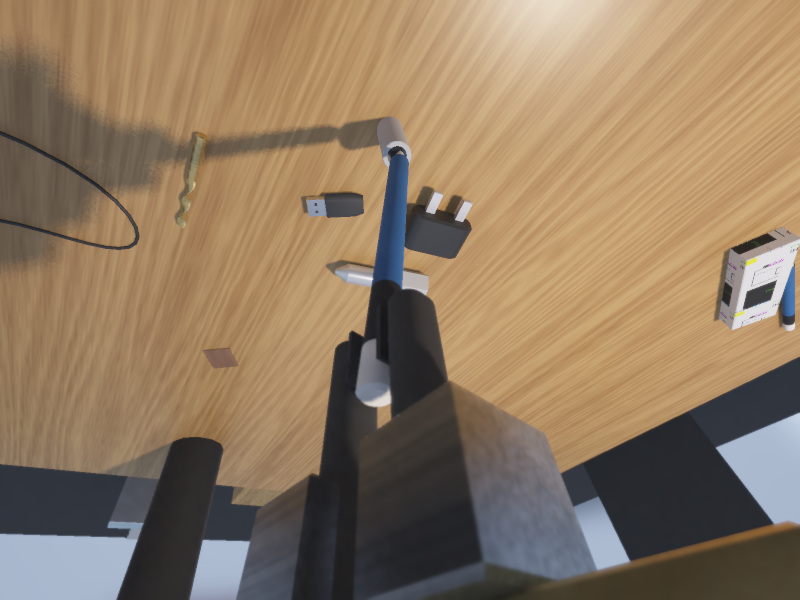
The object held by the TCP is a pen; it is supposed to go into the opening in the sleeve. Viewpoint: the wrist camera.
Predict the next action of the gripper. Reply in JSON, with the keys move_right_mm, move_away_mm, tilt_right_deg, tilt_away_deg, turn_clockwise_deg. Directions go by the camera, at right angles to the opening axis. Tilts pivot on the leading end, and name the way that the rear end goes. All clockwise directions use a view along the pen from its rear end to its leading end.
{"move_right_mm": -2.5, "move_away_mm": 2.5, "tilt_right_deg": 9, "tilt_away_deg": 3, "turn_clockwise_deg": 0}

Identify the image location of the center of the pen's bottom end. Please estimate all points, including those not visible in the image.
(400, 150)

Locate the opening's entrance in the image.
(397, 156)

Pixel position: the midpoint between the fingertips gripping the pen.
(382, 329)

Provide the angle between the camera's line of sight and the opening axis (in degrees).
22.7

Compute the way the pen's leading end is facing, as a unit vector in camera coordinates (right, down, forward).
[0.05, -0.69, 0.72]

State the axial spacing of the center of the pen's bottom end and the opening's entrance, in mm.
1.4

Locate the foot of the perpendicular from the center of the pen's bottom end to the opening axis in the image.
(397, 157)

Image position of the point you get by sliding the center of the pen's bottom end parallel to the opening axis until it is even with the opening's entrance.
(400, 149)

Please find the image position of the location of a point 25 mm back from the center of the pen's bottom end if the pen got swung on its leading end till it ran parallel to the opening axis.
(407, 172)
